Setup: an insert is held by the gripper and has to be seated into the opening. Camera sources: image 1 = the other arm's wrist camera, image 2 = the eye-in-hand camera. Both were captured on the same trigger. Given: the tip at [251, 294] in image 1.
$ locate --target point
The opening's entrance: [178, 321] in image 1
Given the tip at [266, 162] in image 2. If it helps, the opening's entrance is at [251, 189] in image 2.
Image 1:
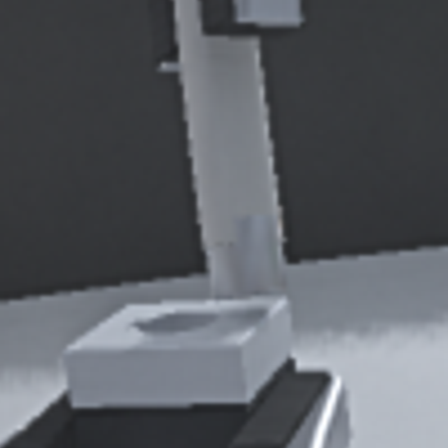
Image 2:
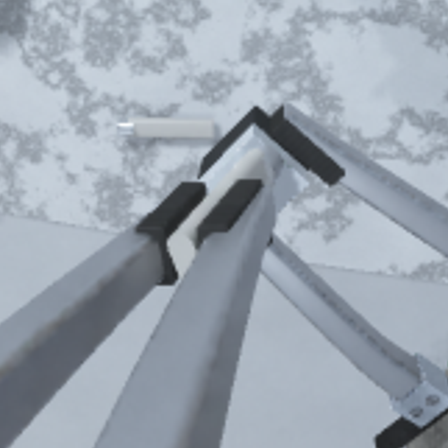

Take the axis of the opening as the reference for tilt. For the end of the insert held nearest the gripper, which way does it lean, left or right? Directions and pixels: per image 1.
left
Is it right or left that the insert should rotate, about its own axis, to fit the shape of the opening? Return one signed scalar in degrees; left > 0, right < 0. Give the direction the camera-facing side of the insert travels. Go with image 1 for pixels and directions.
-28
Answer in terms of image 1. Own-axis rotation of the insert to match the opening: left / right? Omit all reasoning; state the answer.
right
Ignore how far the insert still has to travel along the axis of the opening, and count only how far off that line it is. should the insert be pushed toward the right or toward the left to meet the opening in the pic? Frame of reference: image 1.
toward the left
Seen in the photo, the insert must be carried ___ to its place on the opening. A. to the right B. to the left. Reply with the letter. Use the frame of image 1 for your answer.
B
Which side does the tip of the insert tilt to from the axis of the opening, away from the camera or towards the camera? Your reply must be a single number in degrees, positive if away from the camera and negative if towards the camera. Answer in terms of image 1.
-16
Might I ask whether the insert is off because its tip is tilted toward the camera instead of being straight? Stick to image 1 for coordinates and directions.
Yes
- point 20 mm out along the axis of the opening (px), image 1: [159, 166]
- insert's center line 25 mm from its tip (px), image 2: [236, 198]
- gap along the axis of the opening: 2 mm
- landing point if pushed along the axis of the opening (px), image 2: [266, 158]
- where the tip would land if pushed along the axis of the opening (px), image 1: [254, 312]
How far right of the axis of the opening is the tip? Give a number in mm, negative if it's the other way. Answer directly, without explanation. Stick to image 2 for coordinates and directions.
4
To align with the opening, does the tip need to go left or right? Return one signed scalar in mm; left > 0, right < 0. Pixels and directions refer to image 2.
4
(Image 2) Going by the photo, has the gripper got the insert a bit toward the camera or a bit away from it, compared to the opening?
A bit toward the camera, 9 mm.
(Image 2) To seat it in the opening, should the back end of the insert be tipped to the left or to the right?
right
